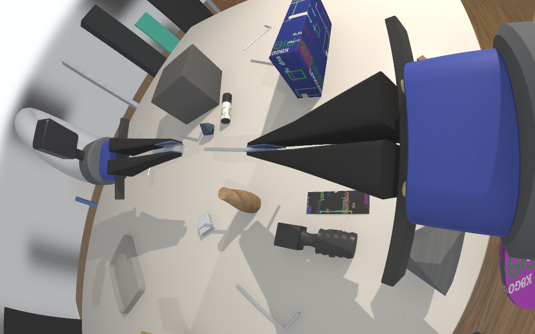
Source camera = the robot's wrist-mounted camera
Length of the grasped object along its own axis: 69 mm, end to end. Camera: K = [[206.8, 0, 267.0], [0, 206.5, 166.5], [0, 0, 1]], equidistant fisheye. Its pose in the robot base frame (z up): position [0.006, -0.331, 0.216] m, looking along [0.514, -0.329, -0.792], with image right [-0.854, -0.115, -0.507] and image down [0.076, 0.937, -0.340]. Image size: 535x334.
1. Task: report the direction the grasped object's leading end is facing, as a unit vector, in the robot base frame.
[0.98, -0.08, 0.18]
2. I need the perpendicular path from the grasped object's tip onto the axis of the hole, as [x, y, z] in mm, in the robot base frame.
[-0.4, -0.8, 1.6]
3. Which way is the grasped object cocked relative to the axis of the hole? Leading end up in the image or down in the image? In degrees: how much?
2 degrees up
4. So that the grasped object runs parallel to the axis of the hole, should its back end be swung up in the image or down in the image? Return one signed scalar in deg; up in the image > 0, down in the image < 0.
2
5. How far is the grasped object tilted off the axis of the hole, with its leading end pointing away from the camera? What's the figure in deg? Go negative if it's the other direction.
2
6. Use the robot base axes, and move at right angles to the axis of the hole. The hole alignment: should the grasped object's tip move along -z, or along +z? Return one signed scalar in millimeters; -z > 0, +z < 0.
-1.6
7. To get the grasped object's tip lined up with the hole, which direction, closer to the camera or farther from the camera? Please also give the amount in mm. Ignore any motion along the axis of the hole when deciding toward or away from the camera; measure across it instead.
1.2 mm closer
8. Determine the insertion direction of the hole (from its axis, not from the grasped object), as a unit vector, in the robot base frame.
[0.98, -0.03, 0.21]
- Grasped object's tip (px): (204,149)
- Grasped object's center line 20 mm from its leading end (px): (222,149)
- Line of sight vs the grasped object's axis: 50 degrees
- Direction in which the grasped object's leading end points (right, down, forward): [-0.92, -0.06, 0.39]
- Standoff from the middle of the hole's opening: 26.7 mm
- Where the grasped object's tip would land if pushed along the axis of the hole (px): (182,149)
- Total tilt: 3 degrees
